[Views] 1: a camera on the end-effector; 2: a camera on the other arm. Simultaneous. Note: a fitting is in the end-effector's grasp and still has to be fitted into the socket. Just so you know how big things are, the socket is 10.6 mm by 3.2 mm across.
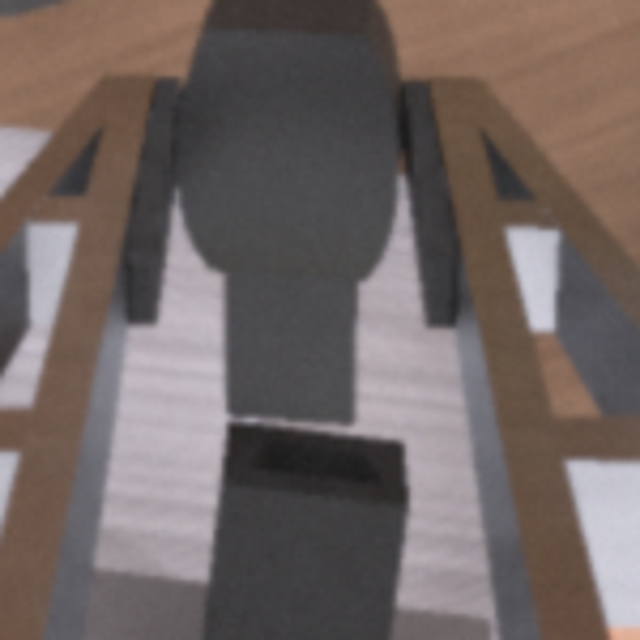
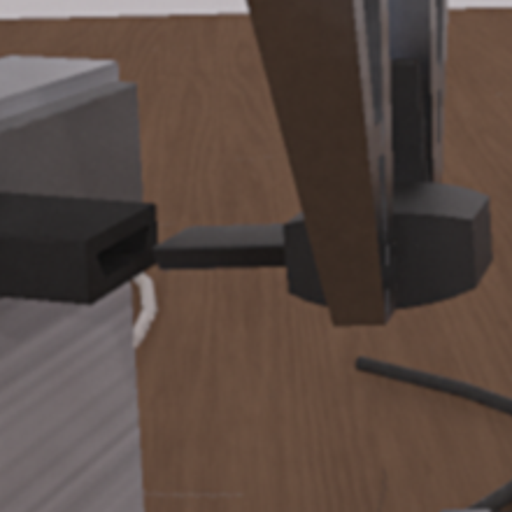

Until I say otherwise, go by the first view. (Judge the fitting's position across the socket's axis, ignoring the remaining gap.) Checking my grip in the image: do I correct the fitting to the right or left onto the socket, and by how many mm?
Right, 2.5 mm

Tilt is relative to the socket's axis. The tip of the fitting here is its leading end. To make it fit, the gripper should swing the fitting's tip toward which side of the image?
Left

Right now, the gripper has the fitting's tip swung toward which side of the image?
Right

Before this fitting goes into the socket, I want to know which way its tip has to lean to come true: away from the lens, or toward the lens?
Toward the lens

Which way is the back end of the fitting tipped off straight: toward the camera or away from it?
The back end is tipped toward the camera.

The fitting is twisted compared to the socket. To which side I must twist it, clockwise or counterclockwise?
Counterclockwise
